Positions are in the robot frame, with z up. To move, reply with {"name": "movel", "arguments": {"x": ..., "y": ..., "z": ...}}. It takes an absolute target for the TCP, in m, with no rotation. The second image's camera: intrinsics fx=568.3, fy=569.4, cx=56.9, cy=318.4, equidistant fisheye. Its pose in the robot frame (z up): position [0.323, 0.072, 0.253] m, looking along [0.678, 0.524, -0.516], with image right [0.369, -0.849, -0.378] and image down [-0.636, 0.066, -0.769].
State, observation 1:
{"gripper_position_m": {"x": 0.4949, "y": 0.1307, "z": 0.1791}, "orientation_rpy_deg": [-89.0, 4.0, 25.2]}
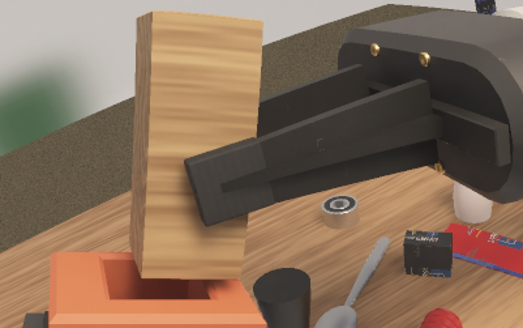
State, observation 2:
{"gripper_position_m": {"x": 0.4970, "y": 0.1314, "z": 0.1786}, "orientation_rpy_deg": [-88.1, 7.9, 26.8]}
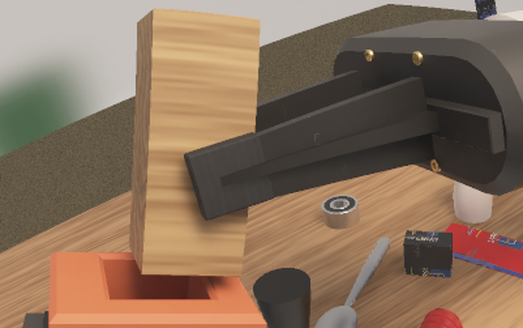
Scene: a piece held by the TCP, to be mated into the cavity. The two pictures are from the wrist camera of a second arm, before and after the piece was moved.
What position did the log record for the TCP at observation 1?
{"x": 0.4949, "y": 0.1307, "z": 0.1791}
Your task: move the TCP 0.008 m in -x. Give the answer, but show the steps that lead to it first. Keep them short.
Now at {"x": 0.4970, "y": 0.1314, "z": 0.1786}
Move by {"x": -0.0080, "y": 0.0000, "z": 0.0000}
x: 0.4970 - 0.0080 = 0.4890
y: 0.1314 + 0.0000 = 0.1314
z: 0.1786 + 0.0000 = 0.1786
Final answer: {"name": "movel", "arguments": {"x": 0.4890, "y": 0.1314, "z": 0.1786}}
